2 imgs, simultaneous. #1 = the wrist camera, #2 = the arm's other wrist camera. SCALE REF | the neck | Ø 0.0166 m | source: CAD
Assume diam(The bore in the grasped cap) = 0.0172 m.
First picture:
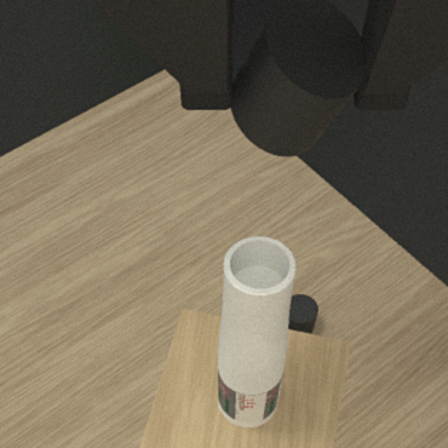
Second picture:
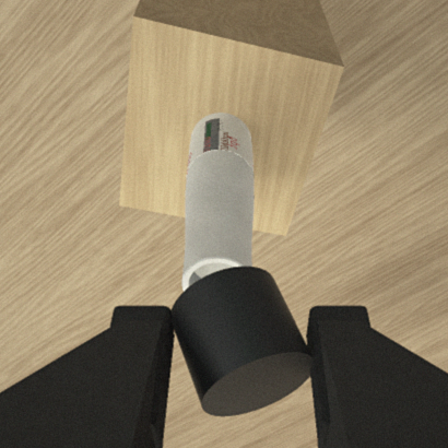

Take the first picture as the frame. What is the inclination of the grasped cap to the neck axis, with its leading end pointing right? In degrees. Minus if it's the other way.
-21

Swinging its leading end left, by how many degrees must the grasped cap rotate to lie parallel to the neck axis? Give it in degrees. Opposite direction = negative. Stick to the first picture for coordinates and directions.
-21

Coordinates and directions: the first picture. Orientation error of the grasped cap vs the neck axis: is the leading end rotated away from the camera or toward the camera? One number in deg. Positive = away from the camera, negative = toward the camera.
+12

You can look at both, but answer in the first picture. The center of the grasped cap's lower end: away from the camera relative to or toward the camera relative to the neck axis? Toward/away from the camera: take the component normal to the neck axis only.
Away

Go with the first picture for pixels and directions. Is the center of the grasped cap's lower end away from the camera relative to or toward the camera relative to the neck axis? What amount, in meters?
0.0178 m away
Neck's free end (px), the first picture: [259, 264]
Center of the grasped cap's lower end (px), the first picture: [275, 111]
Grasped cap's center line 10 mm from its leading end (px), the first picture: [297, 76]
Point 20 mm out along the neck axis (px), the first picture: [265, 197]
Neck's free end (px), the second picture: [217, 285]
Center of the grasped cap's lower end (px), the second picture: [223, 302]
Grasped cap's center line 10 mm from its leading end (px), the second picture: [243, 348]
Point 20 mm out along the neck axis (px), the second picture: [215, 349]
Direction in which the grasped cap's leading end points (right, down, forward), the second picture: [-0.35, -0.81, 0.47]
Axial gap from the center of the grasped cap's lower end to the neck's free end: 0.0249 m
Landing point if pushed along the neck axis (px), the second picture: [224, 221]
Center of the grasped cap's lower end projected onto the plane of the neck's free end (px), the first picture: [266, 204]

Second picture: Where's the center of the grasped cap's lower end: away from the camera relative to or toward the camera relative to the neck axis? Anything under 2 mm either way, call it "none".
Toward

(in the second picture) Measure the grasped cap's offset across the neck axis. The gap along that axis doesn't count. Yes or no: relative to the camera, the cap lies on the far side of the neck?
No
